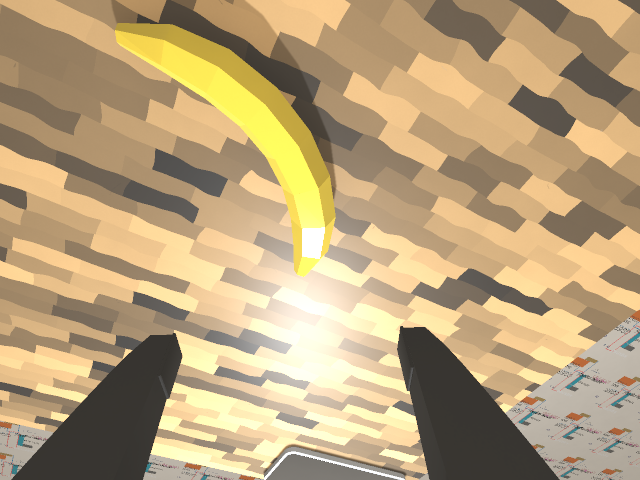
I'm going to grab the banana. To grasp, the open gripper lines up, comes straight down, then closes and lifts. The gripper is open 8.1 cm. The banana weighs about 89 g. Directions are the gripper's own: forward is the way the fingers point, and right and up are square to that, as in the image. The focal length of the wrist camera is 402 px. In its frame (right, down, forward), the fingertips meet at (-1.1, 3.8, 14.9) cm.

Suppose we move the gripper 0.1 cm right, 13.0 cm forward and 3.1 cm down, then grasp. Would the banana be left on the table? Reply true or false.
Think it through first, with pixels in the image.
Open fingertips: (240, 227) and (359, 224)
Their height above the table: 0.7 cm
Way in: clear.
The fingers overlap it by 1.8 cm from their tips.
Width at the pads: 2.9 cm
Once gripped, the pads press on it about 5° from head-on.
Weight: about 89 g
Center of mass: (271, 152), 6.0 cm horizontally from the middle of where it's gripped
The pads can hold that.
Answer: false

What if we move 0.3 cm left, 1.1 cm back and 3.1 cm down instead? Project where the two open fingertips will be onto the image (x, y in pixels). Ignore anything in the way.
(181, 422) and (388, 415)

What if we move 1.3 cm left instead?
(144, 346) and (364, 339)

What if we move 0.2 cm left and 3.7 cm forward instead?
(197, 280) and (379, 275)

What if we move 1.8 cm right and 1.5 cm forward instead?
(234, 313) and (435, 307)

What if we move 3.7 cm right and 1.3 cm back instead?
(278, 370) and (512, 363)

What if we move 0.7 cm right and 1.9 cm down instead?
(207, 376) and (411, 370)

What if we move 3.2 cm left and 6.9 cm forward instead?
(151, 241) and (310, 237)
